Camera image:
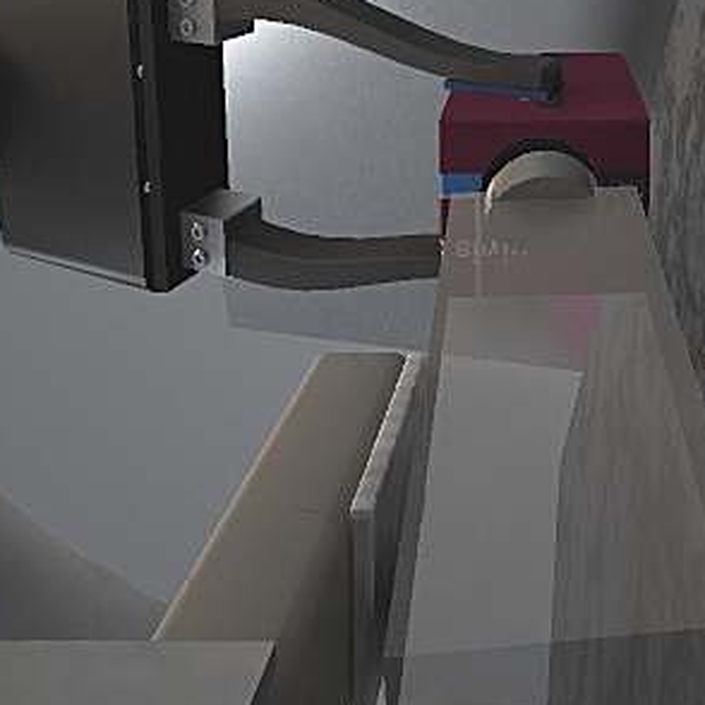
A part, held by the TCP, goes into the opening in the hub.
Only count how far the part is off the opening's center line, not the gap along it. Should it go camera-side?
No.
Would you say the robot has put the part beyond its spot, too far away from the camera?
No
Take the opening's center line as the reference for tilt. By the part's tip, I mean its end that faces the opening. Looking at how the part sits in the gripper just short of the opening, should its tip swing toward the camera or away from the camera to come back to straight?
Its tip should swing 6° away from the camera.
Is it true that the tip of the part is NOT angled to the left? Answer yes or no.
no
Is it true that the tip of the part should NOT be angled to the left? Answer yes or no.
yes
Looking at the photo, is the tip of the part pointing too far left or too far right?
It's pointing too far left.
